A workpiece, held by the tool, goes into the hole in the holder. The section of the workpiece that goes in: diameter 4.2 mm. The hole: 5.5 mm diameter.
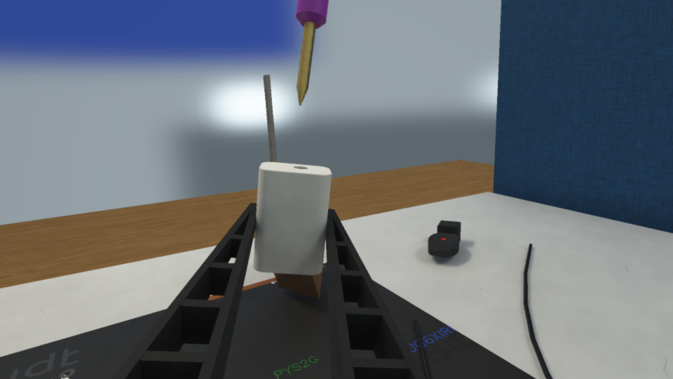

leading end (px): (300, 105)
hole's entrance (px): (300, 167)
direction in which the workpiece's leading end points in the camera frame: [-0.12, 0.99, -0.04]
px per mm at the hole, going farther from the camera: 0.5
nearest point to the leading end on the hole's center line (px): (306, 106)
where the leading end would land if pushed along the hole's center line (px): (295, 166)
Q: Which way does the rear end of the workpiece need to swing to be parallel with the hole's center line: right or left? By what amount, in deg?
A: left, 2°
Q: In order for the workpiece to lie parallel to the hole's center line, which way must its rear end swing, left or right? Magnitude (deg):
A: left, 2°
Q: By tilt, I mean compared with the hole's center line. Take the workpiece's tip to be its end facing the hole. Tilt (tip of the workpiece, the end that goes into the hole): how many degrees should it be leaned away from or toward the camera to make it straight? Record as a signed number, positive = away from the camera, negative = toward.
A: 15°
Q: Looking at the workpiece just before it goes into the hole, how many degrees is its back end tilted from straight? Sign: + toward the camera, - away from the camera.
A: -15°
